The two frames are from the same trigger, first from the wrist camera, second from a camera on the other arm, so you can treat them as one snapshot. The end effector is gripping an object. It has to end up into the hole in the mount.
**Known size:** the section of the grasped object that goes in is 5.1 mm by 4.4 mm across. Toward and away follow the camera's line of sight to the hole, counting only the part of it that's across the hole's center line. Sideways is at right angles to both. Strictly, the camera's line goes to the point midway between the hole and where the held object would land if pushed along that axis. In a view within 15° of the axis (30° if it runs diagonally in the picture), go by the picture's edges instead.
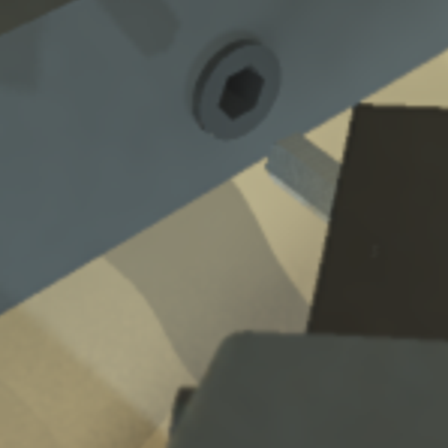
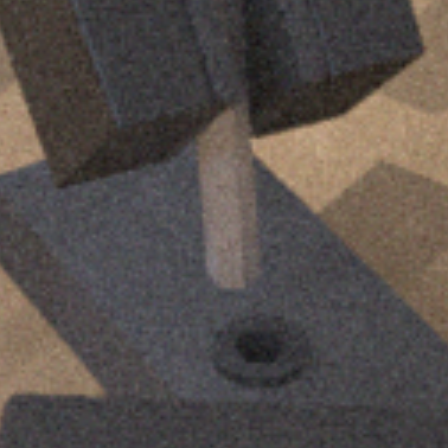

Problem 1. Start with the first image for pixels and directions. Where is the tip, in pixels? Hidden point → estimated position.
(283, 155)
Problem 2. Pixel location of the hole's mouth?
(241, 92)
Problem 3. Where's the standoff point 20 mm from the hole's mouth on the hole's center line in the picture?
(384, 187)
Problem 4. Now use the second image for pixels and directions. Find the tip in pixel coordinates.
(234, 275)
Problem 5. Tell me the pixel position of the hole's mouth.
(261, 346)
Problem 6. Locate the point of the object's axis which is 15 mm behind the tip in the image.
(224, 150)
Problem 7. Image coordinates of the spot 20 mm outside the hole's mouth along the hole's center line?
(260, 180)
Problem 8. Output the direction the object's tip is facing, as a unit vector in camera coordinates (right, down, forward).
[0.09, 0.78, 0.62]
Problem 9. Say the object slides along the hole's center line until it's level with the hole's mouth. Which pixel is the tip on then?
(235, 342)
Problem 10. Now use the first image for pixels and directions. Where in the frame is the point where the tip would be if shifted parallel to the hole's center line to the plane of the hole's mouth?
(228, 117)
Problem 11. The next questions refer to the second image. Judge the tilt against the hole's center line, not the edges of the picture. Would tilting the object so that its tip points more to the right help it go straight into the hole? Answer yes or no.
no
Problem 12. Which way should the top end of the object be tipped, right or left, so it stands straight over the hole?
It should be tipped right.
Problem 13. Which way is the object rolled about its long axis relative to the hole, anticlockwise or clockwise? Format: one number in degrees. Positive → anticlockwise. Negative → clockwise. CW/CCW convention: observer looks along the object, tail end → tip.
-6
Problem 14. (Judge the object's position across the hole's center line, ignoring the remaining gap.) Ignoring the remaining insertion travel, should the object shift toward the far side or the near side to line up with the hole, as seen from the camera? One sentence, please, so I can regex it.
It should shift toward the near side.
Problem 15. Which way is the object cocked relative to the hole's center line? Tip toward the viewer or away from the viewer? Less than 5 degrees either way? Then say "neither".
neither
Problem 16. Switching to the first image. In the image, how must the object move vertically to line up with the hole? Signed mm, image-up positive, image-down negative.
+2.6 mm
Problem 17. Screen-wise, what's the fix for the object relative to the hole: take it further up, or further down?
Take it further up on the screen.
